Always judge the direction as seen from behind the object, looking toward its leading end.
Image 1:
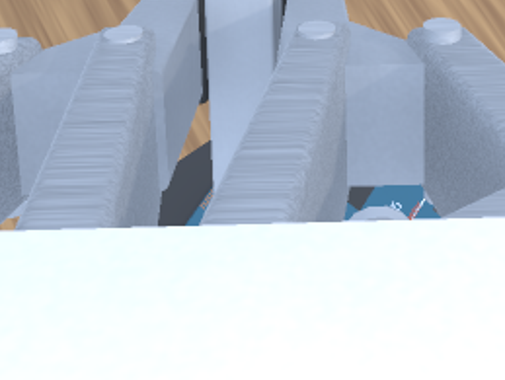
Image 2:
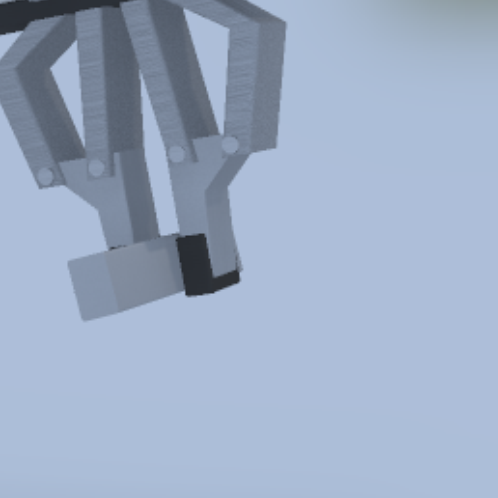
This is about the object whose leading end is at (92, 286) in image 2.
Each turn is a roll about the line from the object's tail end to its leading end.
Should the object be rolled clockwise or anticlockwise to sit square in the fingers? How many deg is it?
anticlockwise, 5°

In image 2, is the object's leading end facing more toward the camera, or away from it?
toward

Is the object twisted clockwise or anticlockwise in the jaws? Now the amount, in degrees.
clockwise, 5°
